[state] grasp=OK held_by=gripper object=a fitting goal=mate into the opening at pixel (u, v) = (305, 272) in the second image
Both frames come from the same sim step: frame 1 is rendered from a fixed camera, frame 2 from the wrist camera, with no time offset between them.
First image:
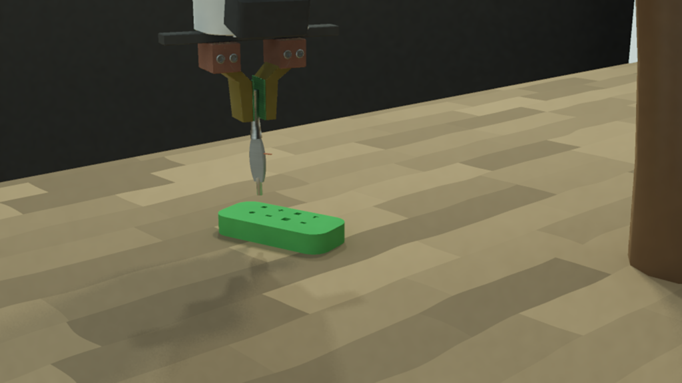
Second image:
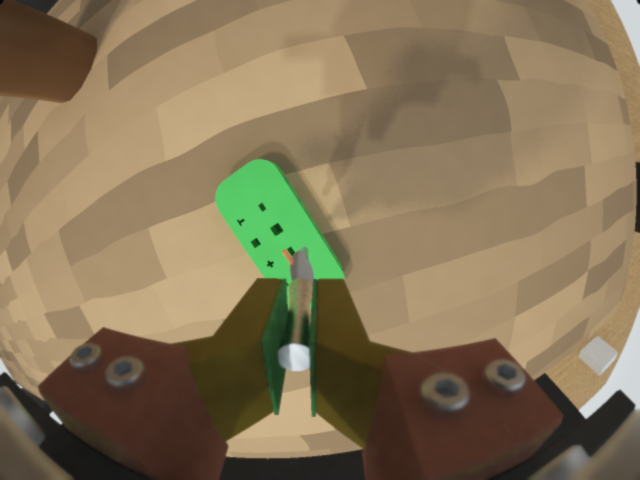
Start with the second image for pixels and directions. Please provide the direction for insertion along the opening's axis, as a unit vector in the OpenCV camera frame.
[0.00, -0.25, 0.97]

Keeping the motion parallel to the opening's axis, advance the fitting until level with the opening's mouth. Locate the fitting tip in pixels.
(306, 240)

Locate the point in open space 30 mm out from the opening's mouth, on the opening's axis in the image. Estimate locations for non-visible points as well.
(301, 299)

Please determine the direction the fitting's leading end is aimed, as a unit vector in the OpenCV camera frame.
[-0.03, -0.27, 0.96]

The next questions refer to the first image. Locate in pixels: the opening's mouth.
(252, 212)

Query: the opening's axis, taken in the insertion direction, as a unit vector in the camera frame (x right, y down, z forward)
[0.00, 0.96, 0.29]

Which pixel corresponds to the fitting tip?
(259, 194)

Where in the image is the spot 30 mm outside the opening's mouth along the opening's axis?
(250, 168)

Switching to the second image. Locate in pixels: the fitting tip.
(304, 250)

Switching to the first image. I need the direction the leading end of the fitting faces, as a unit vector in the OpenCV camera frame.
[0.04, 0.96, 0.28]

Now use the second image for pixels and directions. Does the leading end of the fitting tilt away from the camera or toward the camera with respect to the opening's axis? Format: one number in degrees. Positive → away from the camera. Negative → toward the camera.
-1

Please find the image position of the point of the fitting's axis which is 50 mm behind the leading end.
(299, 312)

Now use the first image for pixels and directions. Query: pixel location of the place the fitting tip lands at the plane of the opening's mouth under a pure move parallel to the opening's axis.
(260, 219)

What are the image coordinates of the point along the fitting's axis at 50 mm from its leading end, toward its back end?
(254, 117)

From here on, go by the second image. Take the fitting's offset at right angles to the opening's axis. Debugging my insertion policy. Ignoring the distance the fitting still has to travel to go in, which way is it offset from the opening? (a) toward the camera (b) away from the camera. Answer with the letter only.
a

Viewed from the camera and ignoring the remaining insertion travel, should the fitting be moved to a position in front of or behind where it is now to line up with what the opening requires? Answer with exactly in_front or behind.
behind

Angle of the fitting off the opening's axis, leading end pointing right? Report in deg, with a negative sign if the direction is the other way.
-2

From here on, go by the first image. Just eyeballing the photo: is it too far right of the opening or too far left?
It's too far right.

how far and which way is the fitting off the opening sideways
5.4 mm right
